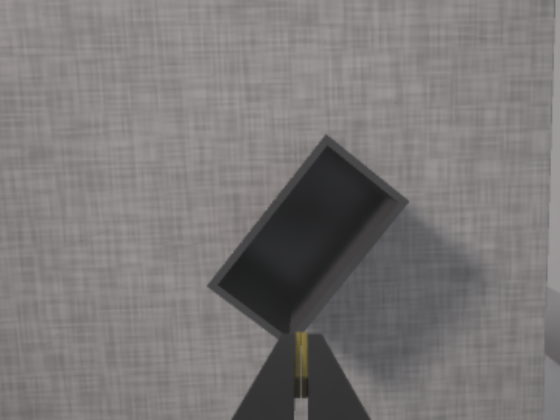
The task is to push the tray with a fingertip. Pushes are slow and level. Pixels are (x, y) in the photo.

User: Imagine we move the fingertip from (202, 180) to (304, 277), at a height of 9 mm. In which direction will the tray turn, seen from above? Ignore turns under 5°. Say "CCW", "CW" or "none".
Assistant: CCW
